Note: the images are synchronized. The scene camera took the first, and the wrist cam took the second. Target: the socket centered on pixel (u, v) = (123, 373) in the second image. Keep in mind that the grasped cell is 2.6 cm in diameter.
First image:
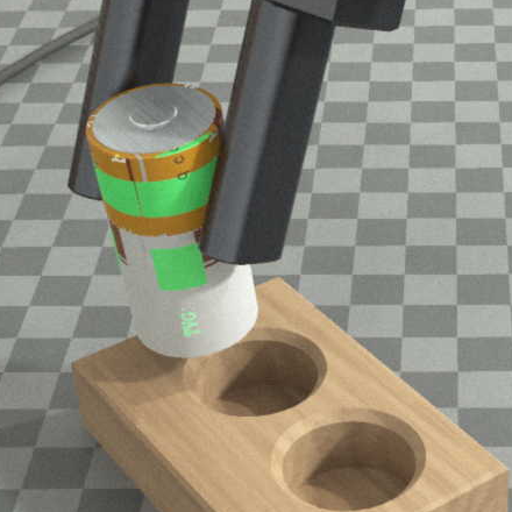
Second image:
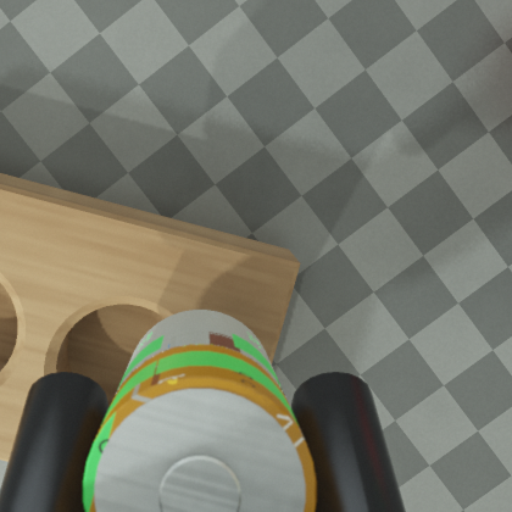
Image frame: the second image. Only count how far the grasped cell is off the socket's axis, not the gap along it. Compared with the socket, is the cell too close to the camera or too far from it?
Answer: Too close

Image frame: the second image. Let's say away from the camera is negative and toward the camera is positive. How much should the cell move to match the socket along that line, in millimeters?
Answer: -3 mm

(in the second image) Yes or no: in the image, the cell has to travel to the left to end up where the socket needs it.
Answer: Yes

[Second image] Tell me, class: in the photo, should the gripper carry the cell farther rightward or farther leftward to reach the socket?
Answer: It should carry it farther leftward.

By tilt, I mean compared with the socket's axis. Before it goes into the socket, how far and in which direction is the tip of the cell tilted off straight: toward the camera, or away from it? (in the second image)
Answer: 5° away from the camera

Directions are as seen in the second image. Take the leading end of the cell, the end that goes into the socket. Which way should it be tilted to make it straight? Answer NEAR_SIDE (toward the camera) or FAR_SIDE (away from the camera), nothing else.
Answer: NEAR_SIDE

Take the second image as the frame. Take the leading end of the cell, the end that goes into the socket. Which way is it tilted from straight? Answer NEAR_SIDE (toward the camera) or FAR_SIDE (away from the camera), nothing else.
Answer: FAR_SIDE
